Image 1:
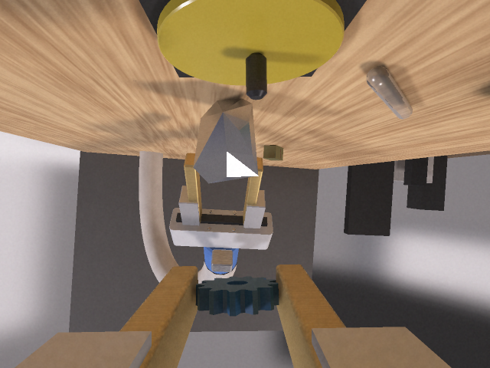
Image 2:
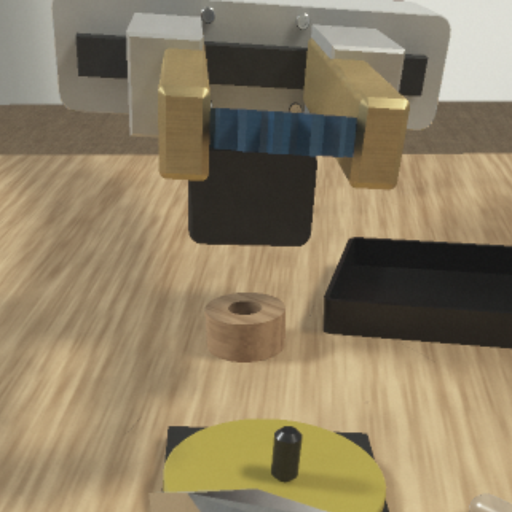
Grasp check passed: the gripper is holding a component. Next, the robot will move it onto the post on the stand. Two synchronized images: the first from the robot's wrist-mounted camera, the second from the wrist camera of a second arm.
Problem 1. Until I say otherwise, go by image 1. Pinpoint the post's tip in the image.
(256, 97)
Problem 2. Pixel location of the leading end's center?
(237, 282)
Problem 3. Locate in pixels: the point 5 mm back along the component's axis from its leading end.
(237, 294)
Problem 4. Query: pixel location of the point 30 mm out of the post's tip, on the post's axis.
(257, 164)
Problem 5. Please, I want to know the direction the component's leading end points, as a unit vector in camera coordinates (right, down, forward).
[-0.03, -0.98, 0.18]
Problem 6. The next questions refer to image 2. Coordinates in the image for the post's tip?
(288, 430)
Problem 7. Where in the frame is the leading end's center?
(280, 151)
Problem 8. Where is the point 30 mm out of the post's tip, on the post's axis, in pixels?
(297, 345)
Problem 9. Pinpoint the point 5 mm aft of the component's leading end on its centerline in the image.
(282, 130)
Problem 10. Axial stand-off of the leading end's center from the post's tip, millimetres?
84.6 mm
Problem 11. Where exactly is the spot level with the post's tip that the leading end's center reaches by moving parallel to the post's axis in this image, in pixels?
(258, 432)
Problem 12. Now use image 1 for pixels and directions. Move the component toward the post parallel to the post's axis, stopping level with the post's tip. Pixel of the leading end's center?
(234, 99)
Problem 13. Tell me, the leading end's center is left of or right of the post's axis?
left
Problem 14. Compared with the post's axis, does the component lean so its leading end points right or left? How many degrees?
left, 1°
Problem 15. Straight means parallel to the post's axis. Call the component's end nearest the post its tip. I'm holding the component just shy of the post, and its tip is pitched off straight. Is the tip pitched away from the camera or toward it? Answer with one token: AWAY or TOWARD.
AWAY
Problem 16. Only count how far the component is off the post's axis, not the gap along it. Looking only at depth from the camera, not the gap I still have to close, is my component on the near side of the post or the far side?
It's on the far side.
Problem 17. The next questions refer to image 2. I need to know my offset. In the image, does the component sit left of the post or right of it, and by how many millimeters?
Left of it, 9.9 mm
